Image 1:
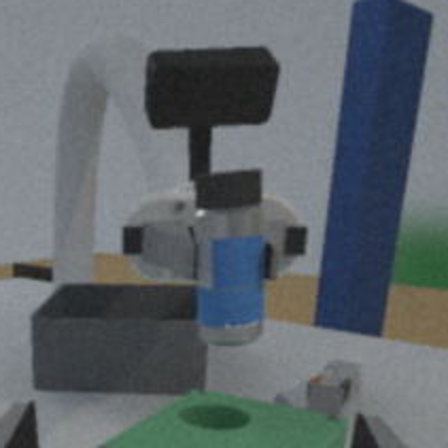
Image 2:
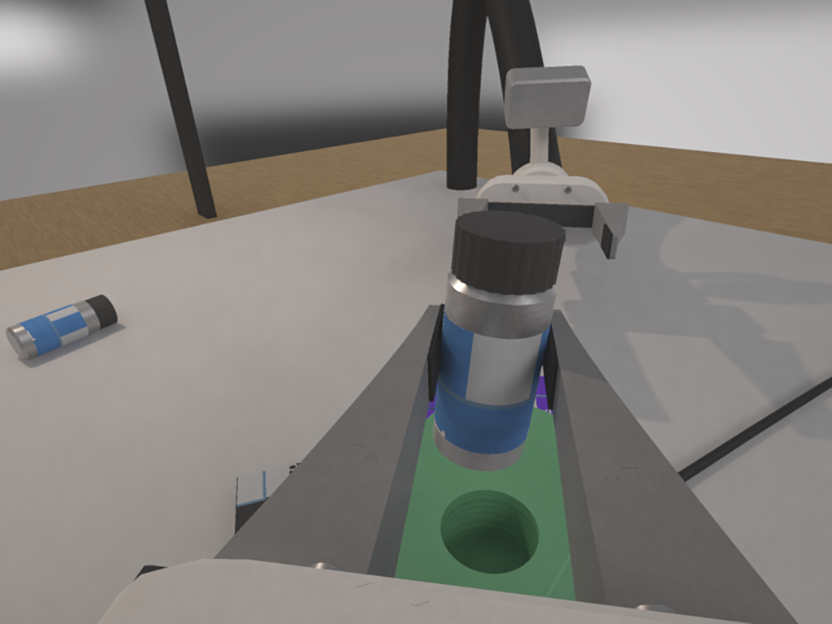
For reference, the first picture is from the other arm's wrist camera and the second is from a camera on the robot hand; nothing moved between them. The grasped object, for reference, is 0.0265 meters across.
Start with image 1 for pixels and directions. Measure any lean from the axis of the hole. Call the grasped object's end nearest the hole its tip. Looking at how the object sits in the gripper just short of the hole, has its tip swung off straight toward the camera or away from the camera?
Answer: Its tip has swung 2° away from the camera.

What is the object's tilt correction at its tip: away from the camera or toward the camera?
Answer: The tip needs 2° toward the camera.

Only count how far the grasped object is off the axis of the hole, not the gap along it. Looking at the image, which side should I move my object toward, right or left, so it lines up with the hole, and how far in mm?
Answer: Left, 4 mm

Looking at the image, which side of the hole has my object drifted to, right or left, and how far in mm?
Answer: Right, 4 mm

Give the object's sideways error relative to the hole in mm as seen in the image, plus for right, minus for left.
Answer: +4 mm

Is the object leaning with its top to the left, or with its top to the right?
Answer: Top to the left

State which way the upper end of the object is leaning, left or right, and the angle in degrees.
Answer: Left, 5 degrees

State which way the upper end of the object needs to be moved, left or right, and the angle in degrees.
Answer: Right, 5 degrees
